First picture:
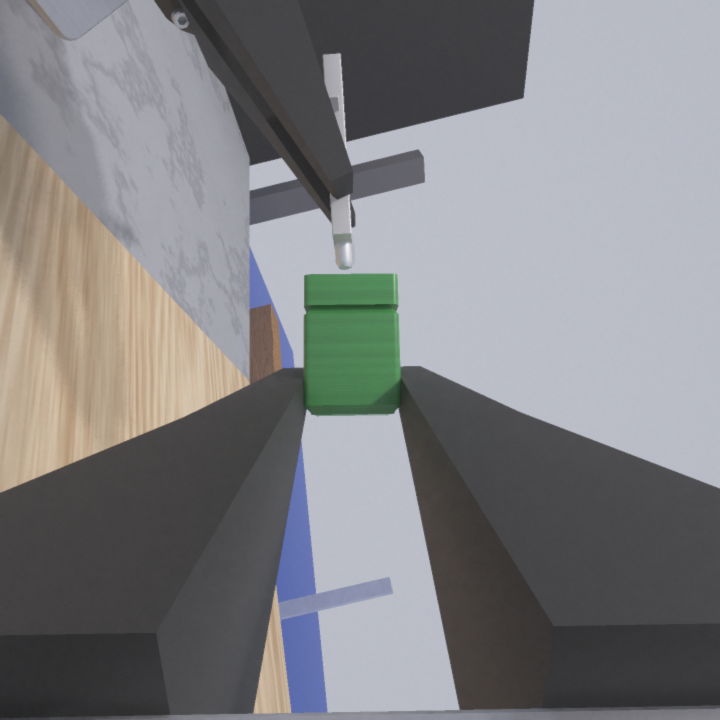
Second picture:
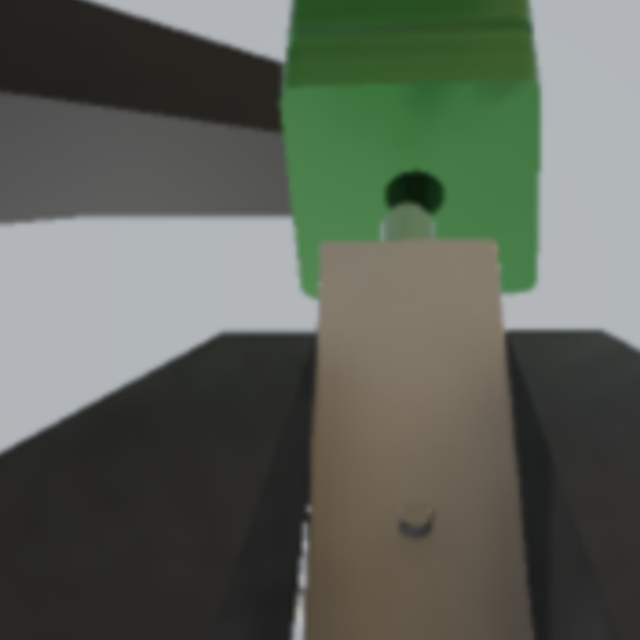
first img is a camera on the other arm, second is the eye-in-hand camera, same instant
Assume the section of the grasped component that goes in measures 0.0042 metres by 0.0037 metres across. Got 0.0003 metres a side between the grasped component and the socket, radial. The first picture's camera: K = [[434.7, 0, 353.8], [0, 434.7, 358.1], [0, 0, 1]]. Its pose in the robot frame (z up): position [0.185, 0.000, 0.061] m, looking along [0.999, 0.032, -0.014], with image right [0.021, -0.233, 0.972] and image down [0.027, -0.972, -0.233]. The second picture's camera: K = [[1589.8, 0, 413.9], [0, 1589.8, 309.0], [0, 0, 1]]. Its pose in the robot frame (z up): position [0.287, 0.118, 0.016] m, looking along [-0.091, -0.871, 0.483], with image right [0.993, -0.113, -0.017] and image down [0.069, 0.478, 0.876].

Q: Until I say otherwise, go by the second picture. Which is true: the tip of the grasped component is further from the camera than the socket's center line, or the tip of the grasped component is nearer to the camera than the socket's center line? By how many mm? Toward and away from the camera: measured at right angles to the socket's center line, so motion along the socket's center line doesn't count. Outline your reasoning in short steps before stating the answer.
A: The second picture: tip at [407, 218], socket at [415, 195]
The first picture: tip at [344, 267], socket at [350, 287]
Let g be the gap along the axis, d the offset away from the second picture's camera, and s the offset to the right in the second picture
s ≈ -0.5 mm
In the second picture it looks 1.5 mm out along the axis: 0.6 g + 0.8 d = 1.5
In the first picture it looks 4.2 mm out along the axis: 0.95 g + 0.01 d - 0.31 s = 4.2
Solving: g = 4.3 mm, d = -1.3 mm
Answer: nearer, 1.3 mm
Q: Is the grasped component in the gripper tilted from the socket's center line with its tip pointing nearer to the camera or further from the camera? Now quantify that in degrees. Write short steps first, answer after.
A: If it were straight, the grasped component would be seen about 38° from end-on
It's seen about 35° from end-on
Its tail end leans 38 - 35 = 3° nearer to the camera, so its tip points further from the camera
Answer: further, 3°
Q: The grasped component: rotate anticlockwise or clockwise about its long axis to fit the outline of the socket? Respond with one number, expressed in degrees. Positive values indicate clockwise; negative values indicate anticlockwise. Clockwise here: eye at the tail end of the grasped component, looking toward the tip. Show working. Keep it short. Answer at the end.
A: Across its tip, its midline runs from [389, 218] to [425, 218]
Matched to the socket, that would run from [389, 219] to [425, 217]
So it's rolled about 2° clockwise
Answer: -2
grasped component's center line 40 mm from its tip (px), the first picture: [334, 101]
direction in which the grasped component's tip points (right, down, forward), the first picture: [0.06, 0.99, -0.16]
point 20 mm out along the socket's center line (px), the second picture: [417, 398]
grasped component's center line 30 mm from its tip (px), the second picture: [415, 553]
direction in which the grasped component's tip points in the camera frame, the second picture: [-0.02, -0.63, 0.78]
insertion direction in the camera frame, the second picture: [-0.01, -0.66, 0.75]
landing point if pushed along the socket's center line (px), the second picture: [407, 180]
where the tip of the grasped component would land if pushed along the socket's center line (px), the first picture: [344, 286]
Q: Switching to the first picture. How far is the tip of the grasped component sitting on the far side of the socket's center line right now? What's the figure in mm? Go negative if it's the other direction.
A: -0.5
